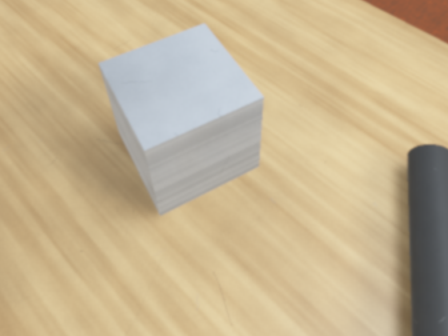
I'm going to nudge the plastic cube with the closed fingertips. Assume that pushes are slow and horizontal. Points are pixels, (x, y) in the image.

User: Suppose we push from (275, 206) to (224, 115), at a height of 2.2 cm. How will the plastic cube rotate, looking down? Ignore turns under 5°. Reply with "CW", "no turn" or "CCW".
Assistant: CCW
